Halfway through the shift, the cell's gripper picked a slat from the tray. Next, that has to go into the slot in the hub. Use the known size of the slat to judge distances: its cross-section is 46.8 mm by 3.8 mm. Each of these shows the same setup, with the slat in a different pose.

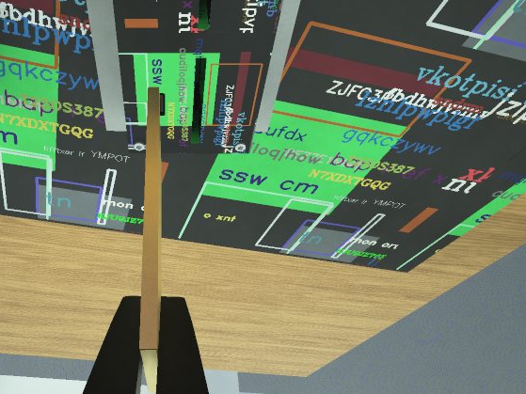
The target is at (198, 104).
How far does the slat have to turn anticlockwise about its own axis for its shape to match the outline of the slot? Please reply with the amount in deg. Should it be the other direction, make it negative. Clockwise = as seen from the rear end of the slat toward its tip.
0

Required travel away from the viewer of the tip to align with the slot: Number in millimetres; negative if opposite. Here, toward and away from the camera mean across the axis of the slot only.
7.5

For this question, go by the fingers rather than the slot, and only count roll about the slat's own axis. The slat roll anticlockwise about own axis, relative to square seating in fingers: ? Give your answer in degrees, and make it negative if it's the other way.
0

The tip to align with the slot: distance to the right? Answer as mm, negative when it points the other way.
17.5

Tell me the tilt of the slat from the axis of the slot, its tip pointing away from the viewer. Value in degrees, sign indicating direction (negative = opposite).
-3
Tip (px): (155, 134)
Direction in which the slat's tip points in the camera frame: [0.00, -0.78, 0.62]

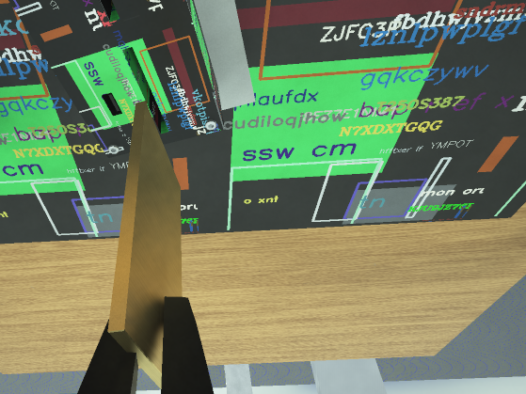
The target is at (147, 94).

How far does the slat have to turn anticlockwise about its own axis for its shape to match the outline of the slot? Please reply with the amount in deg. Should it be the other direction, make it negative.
1

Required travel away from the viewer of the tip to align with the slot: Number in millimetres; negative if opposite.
-5.5

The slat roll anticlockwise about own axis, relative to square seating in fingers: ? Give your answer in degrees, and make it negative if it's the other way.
17

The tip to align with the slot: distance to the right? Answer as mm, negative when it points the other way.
-5.5

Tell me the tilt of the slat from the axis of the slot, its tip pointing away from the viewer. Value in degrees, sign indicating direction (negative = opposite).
4
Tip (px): (160, 148)
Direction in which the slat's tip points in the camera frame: [0.02, -0.70, 0.71]

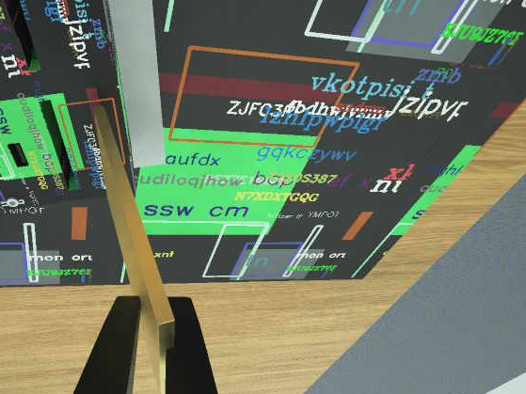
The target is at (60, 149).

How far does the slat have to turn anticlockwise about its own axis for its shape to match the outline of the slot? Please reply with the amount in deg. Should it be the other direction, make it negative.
3

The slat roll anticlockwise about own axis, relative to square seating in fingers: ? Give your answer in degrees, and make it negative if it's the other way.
0

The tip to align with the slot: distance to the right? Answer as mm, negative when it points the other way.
-17.7

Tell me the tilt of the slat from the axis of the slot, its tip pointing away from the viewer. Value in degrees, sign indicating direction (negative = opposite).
2
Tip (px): (105, 155)
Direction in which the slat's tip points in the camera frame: [-0.28, -0.66, 0.70]

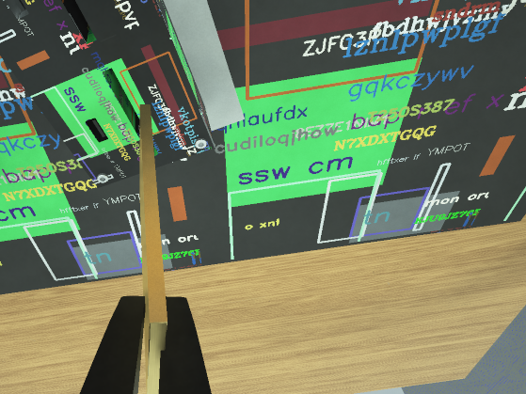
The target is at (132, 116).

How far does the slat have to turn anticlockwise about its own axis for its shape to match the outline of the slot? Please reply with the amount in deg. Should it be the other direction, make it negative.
24

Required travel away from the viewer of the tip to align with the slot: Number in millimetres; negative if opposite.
-6.9

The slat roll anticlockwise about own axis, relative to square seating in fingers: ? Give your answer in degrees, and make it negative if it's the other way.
-3

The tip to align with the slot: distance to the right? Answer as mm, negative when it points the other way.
-4.3

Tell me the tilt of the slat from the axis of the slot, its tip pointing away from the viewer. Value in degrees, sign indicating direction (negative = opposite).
0
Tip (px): (144, 153)
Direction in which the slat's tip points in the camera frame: [-0.06, -0.67, 0.74]

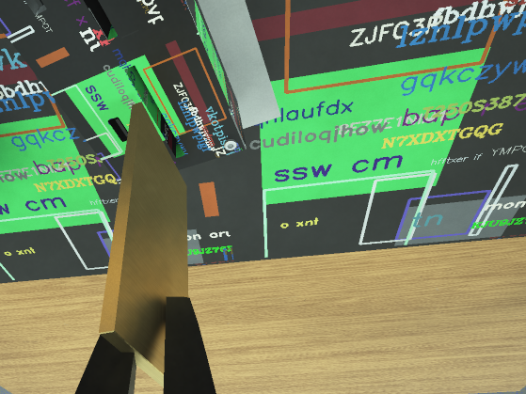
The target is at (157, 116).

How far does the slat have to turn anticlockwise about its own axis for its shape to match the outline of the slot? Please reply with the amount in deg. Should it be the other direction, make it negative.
2

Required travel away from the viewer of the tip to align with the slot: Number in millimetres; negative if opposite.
-9.5

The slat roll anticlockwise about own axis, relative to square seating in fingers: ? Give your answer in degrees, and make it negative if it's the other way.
22

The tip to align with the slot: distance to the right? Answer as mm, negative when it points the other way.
-2.3

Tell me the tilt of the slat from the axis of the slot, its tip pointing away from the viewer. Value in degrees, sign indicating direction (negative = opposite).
0
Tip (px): (161, 148)
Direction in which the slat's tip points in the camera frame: [0.03, -0.70, 0.71]

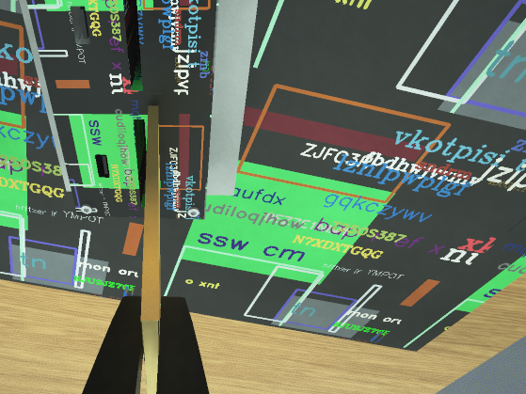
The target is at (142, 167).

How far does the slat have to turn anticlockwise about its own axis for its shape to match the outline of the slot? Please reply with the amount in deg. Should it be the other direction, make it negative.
1

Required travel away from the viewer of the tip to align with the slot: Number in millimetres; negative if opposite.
7.7

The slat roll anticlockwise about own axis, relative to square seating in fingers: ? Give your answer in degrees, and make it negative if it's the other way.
0

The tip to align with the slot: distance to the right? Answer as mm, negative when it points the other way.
-4.2

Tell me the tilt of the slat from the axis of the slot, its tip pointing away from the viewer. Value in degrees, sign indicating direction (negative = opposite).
0
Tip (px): (154, 155)
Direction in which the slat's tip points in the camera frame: [-0.01, -0.66, 0.75]

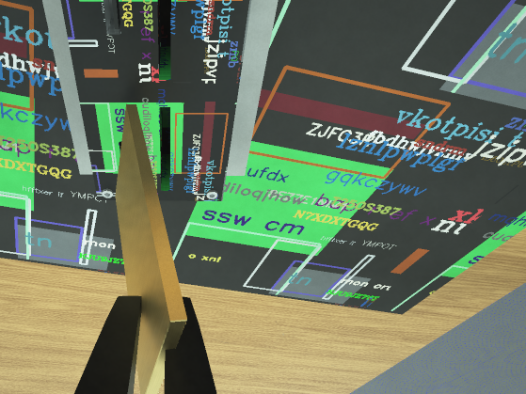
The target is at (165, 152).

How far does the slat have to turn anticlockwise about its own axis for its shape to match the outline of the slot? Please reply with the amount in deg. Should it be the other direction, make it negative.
10

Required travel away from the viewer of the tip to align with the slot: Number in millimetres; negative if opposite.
5.5

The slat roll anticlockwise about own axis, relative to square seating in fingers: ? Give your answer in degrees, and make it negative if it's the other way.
-10

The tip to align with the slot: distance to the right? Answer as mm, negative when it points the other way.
16.6

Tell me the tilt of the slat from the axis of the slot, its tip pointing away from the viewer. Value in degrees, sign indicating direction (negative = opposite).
3
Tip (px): (124, 154)
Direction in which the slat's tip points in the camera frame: [-0.17, -0.67, 0.72]

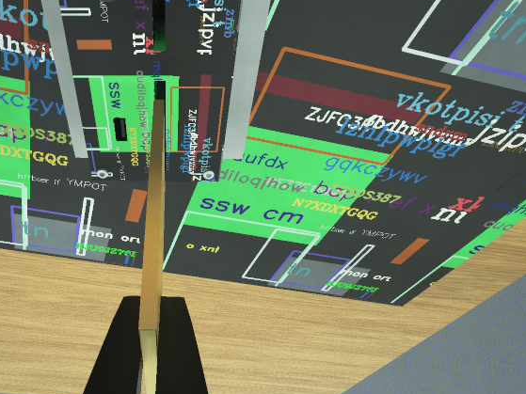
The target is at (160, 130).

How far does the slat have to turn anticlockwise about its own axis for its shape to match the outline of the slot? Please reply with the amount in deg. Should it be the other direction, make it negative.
0

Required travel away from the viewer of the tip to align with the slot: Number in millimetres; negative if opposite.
0.0

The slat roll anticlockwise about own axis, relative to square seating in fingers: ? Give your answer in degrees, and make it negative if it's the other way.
0

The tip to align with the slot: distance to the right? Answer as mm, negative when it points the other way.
0.0

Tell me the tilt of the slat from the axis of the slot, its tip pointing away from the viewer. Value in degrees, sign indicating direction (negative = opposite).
0
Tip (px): (159, 148)
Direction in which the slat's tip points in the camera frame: [0.02, -0.70, 0.71]
